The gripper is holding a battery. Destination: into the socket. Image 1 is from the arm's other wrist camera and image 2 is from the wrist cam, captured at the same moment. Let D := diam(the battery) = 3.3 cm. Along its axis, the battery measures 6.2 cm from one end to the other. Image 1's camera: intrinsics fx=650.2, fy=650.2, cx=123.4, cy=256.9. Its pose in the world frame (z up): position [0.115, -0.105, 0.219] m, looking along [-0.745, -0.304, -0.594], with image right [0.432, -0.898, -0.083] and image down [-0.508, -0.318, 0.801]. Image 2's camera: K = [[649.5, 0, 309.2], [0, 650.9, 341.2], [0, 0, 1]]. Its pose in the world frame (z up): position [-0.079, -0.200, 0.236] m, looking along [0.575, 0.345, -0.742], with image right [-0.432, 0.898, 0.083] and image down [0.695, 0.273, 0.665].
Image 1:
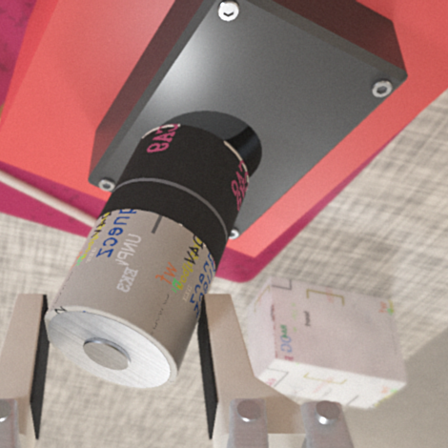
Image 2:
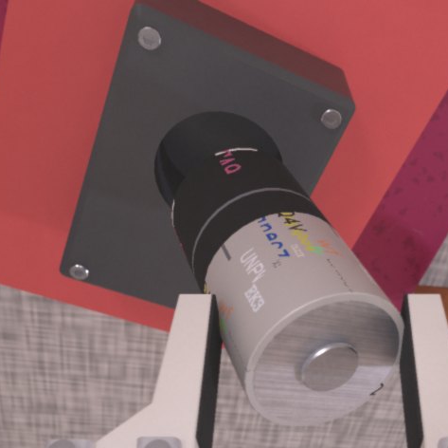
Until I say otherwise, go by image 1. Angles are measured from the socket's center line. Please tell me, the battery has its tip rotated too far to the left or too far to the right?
Too far to the right.

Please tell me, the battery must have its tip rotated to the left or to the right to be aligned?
To the left.

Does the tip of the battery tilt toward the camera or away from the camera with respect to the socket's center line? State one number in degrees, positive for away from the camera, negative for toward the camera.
1

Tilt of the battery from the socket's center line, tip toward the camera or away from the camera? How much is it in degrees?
Away, 1°

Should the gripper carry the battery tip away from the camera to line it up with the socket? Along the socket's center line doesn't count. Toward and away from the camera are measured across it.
Yes

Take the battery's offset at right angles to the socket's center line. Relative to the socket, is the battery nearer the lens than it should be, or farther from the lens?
Nearer
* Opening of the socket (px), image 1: [203, 155]
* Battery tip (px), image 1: [190, 170]
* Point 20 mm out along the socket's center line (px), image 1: [203, 206]
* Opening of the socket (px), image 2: [219, 174]
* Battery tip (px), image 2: [236, 209]
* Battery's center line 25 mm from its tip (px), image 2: [267, 262]
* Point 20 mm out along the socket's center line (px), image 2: [218, 214]
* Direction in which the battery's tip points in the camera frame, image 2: [-0.36, -0.62, 0.69]
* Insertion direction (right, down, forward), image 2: [-0.08, -0.67, 0.74]
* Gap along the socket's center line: 10.8 mm
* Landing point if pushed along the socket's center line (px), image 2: [236, 188]
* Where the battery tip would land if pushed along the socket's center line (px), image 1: [191, 143]

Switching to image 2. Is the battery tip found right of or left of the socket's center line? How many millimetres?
Right, 4.4 mm
